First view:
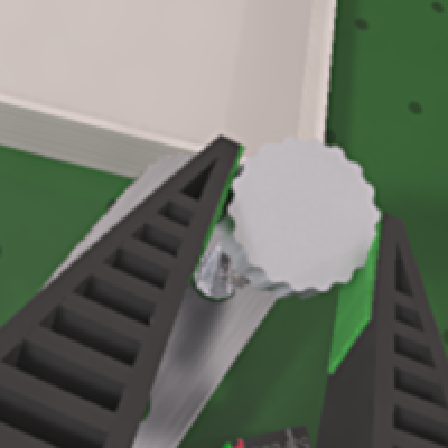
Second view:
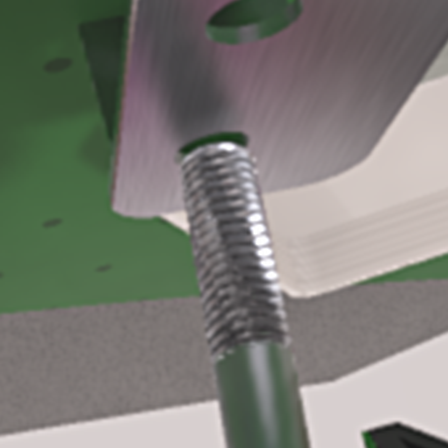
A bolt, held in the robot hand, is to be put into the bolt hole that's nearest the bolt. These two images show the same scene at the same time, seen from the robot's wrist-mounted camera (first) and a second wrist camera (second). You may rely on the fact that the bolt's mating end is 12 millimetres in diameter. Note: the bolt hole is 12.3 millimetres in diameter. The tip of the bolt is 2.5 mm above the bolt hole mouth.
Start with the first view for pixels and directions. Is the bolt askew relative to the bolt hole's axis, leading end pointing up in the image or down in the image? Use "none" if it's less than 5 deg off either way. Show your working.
Leading end at [216, 275]
50 mm back along its center line: [278, 231]
If it were straight, that would be at [277, 175]
The difference has a component of 50.9 px down in the image
At about 4.34 px/mm, that's 50.9 / 4.34 = 11.7 mm
Its back end leans asin(11.7 / 50) = 14° that way, so its leading end points up in the image
Answer: Up
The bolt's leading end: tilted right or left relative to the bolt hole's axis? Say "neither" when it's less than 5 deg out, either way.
neither
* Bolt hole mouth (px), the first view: [214, 279]
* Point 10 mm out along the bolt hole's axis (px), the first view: [224, 262]
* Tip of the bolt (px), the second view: [216, 163]
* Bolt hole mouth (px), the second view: [211, 149]
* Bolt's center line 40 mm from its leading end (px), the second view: [260, 403]
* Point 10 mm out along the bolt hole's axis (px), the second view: [229, 207]
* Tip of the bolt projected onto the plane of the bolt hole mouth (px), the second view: [212, 149]
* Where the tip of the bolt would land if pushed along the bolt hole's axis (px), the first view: [214, 279]
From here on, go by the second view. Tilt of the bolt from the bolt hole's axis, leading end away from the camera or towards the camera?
Away
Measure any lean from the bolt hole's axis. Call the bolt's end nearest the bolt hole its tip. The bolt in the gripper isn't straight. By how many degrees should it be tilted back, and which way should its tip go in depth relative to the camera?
13°, tip toward the camera
